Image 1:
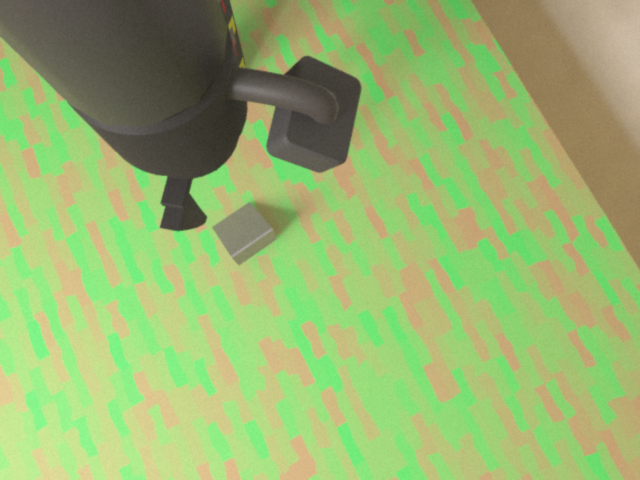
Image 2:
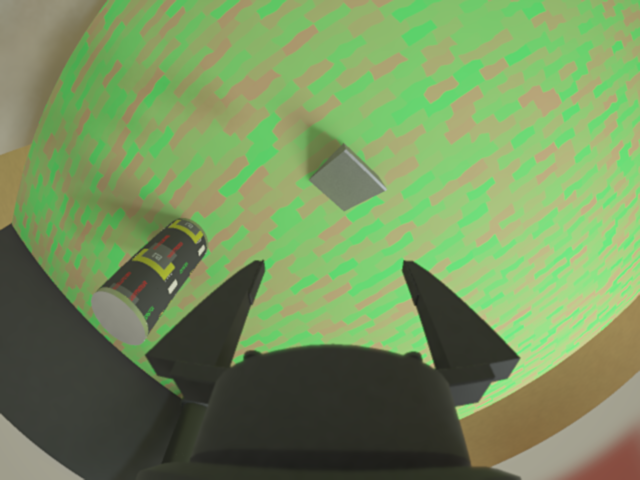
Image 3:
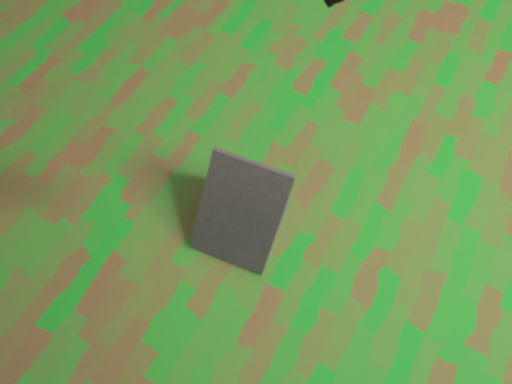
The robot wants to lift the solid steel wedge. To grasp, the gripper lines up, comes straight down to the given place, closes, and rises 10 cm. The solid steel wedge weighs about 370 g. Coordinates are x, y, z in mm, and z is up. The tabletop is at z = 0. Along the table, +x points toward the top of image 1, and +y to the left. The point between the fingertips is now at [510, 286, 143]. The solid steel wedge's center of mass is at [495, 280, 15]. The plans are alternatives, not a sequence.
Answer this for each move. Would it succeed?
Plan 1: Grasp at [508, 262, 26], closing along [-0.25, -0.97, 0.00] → No
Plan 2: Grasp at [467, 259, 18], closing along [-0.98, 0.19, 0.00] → No
